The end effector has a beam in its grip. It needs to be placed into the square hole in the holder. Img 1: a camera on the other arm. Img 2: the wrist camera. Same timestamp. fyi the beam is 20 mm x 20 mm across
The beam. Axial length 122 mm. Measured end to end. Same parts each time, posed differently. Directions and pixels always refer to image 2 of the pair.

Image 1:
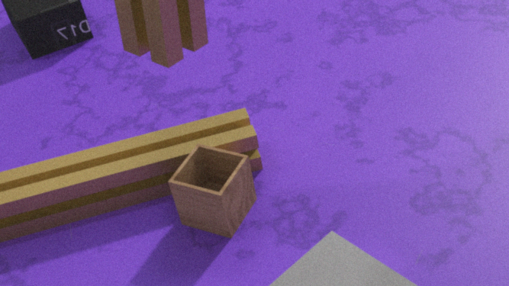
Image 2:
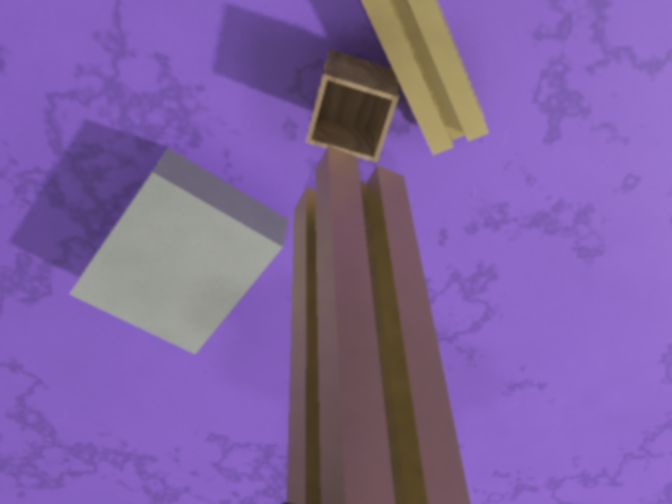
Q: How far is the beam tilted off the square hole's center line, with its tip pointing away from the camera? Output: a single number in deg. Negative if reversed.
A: -4.0
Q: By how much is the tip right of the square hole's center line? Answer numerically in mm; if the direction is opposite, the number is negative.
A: 1.1
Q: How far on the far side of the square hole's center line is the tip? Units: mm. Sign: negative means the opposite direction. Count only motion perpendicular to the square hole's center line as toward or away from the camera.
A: -4.6
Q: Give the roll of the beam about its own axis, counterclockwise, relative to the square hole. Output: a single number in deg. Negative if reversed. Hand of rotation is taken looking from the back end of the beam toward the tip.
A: -10.2

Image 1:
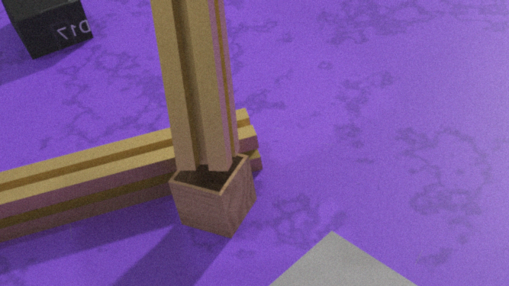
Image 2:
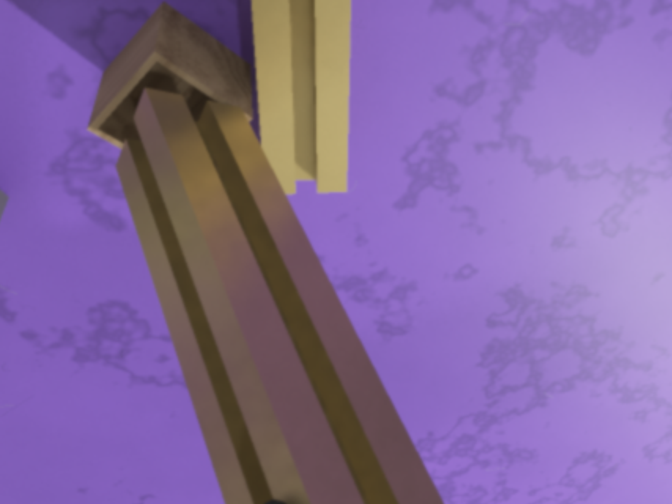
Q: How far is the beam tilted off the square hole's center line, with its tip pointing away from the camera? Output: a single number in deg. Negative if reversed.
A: -3.5
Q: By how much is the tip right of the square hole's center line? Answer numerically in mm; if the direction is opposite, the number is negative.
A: 1.7
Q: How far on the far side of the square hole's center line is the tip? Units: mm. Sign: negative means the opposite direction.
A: 0.8
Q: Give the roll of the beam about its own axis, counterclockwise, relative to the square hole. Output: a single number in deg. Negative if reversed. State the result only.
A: 16.6

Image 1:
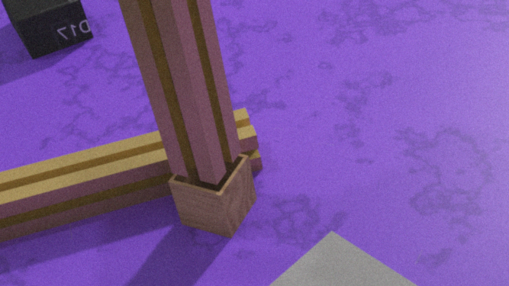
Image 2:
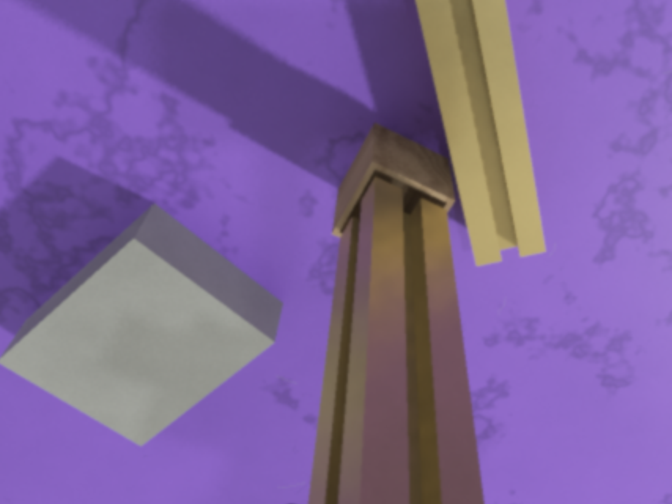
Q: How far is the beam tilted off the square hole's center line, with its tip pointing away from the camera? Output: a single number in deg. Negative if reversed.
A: 0.0
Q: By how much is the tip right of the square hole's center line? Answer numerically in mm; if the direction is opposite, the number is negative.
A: 0.0
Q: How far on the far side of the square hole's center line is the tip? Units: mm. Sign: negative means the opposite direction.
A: 0.0
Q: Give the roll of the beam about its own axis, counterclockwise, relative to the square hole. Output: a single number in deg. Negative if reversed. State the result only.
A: 0.0
